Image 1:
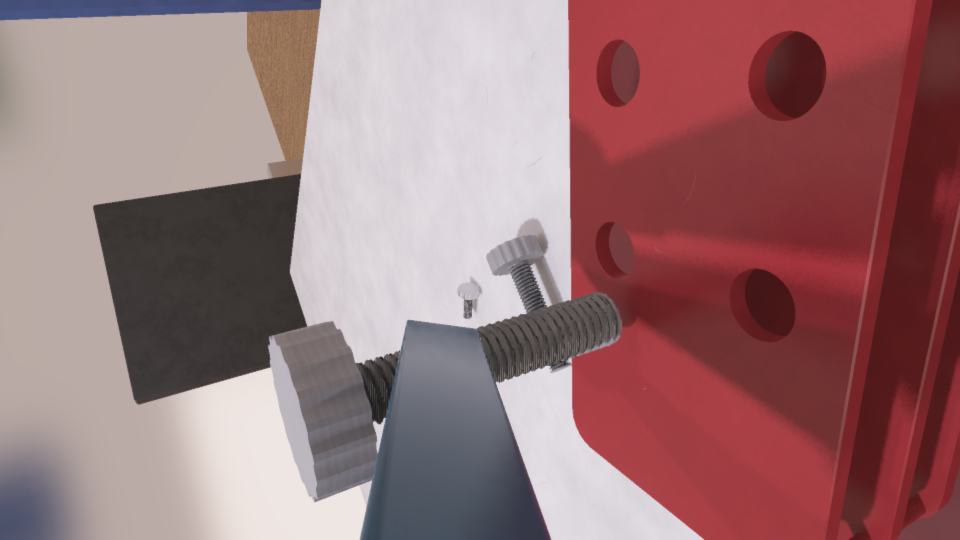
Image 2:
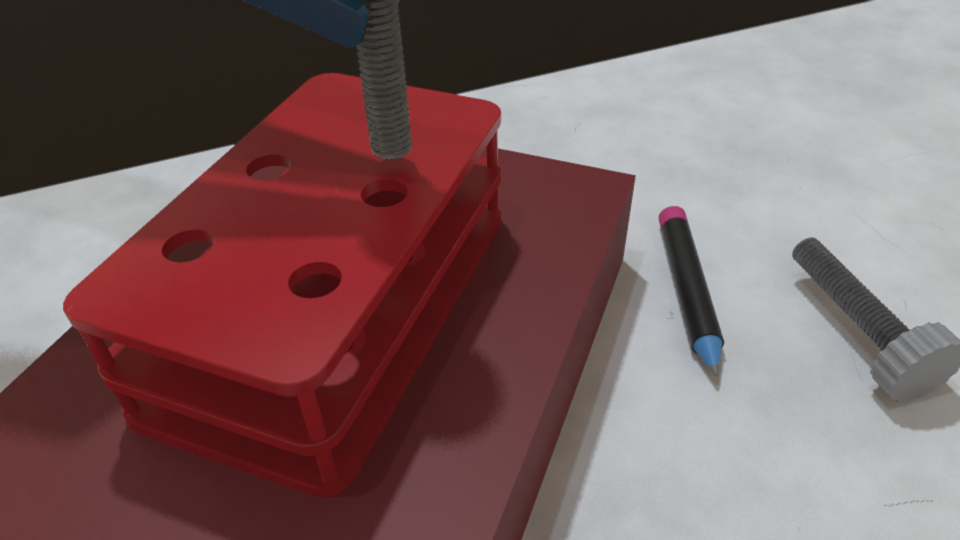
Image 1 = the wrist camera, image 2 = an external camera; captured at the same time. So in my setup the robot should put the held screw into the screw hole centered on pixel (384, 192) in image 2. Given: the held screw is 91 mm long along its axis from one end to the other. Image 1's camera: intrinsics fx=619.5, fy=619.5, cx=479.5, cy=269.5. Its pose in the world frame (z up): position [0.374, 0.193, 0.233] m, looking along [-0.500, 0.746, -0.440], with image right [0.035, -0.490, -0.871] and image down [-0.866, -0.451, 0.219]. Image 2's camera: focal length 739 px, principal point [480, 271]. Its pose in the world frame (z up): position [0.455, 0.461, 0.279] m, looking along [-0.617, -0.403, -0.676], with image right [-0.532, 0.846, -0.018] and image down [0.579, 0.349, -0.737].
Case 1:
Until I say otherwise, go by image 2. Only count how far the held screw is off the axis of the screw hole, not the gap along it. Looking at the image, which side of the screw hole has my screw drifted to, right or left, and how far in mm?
Right, 5 mm

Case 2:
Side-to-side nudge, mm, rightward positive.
-5 mm

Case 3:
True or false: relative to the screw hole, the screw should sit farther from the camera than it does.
False

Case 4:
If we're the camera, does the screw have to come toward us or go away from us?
toward us
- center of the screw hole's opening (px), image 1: [614, 250]
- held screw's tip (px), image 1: [605, 317]
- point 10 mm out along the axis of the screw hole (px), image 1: [587, 257]
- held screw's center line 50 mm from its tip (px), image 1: [452, 366]
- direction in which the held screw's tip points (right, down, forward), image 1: [0.87, -0.22, 0.44]
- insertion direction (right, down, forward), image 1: [0.87, -0.22, 0.44]
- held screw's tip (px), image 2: [391, 148]
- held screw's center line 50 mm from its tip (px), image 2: [376, 21]
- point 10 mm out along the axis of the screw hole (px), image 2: [381, 170]
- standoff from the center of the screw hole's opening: 7 mm
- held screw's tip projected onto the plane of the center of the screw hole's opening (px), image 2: [393, 164]
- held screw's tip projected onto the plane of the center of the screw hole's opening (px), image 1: [624, 311]
